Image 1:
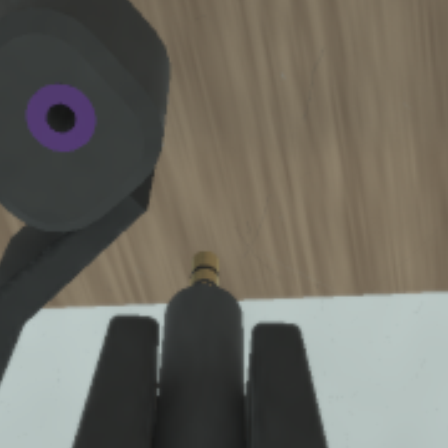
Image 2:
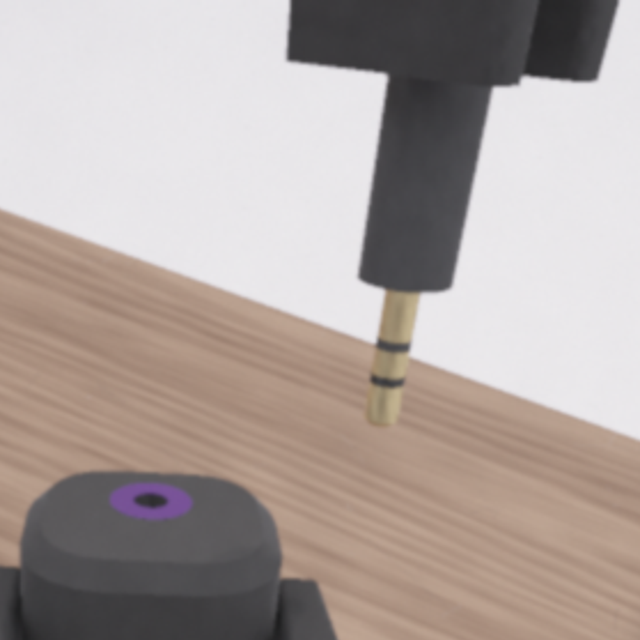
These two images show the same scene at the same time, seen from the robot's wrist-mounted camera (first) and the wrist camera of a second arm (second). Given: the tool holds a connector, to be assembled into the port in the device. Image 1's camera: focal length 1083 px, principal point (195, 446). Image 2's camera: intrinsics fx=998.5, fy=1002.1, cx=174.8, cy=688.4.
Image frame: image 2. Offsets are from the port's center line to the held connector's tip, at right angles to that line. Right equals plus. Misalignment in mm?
23 mm
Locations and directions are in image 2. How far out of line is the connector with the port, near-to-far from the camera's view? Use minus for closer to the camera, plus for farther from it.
+7 mm
